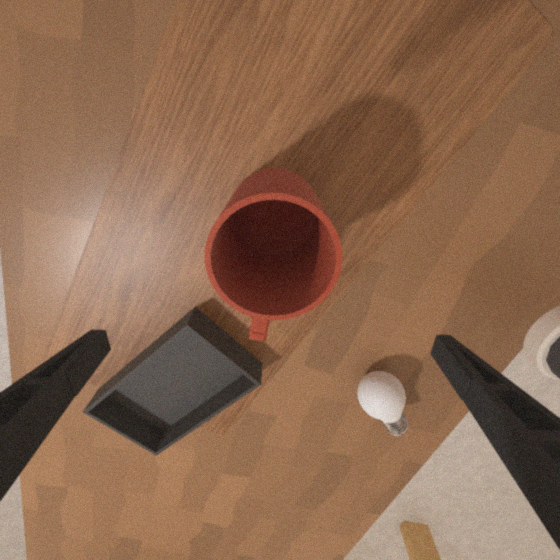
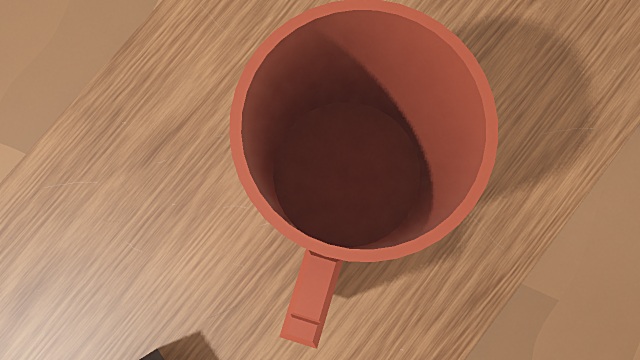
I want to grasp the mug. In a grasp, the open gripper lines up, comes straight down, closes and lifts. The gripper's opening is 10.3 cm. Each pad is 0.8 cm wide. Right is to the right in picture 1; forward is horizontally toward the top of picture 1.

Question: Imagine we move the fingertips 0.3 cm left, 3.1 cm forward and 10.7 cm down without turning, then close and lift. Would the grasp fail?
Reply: Yes
